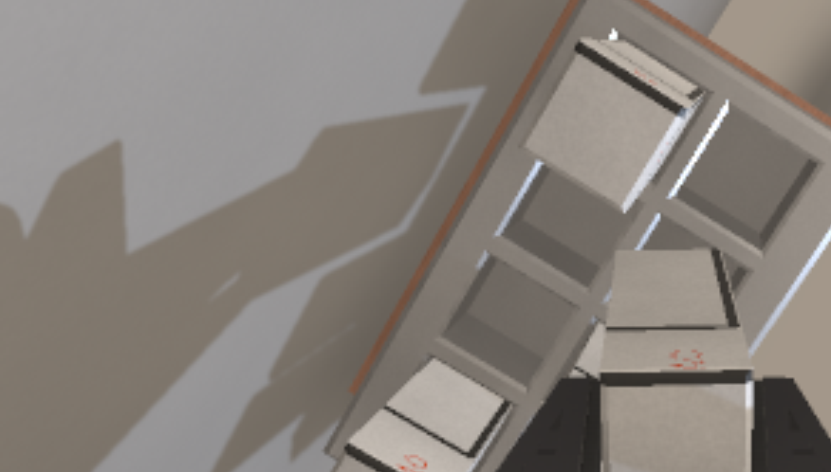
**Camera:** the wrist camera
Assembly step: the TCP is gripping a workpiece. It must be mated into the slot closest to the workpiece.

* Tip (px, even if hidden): x=669, y=297
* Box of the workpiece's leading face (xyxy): [622, 252, 715, 341]
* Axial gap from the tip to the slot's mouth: 12.1 mm
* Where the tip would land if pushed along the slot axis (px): x=674, y=282

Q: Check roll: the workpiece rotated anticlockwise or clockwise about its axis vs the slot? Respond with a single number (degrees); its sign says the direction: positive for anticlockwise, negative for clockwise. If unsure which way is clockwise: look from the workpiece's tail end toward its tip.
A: 32

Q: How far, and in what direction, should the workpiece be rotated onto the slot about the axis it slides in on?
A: 32 degrees clockwise

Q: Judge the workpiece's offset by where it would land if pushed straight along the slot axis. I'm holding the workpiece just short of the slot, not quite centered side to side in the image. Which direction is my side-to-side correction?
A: Rightward.

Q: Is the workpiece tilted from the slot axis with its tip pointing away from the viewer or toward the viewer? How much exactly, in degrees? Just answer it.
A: 1° toward
